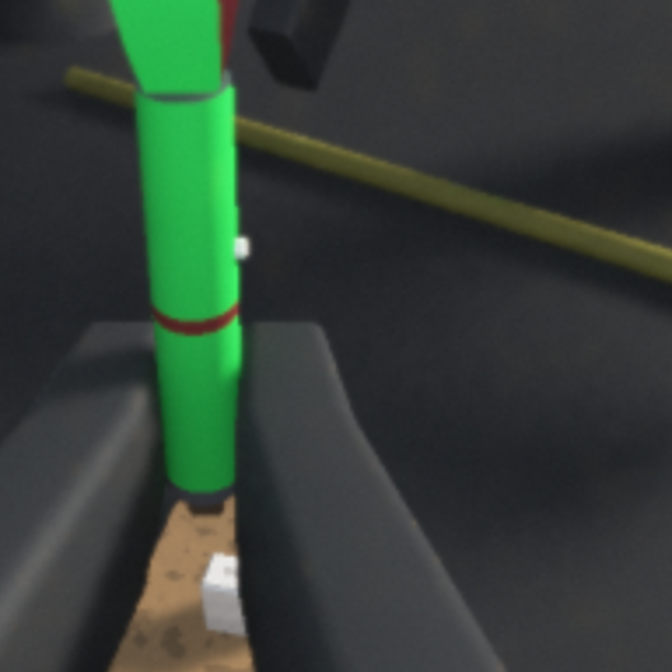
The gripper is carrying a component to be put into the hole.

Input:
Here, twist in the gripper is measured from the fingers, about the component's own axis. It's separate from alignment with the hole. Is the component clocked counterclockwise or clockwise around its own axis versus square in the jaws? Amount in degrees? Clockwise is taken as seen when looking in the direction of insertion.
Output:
Hard to tell from this view: probably between 8 degrees clockwise and 20 degrees counterclockwise. A closer look or another angle would help.

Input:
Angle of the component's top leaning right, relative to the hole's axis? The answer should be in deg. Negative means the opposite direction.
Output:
3

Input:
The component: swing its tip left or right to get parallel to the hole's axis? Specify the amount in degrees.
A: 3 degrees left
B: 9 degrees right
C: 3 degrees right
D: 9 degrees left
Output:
C

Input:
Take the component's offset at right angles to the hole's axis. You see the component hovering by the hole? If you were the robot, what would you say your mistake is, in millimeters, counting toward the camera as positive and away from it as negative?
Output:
+0.8 mm

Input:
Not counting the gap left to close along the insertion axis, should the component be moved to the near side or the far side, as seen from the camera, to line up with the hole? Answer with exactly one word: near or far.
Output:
far

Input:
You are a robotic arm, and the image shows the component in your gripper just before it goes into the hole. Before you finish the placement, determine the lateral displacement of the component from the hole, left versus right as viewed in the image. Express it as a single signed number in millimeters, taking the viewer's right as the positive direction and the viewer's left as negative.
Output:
-2.4 mm

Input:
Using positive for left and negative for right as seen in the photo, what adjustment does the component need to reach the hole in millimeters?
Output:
-2.4 mm
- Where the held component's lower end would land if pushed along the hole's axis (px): [216, 584]
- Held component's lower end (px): [206, 513]
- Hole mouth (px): [239, 573]
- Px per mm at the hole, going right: 9.9

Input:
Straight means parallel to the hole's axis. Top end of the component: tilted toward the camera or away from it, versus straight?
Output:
Toward

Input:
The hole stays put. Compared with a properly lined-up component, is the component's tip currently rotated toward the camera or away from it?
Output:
The tip is rotated 7° away from the camera.

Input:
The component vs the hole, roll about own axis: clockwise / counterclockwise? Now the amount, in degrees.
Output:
Unclear from this view: probably between 3 degrees counterclockwise and 32 degrees counterclockwise. A closer look or another angle would help.
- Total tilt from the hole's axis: 8 degrees
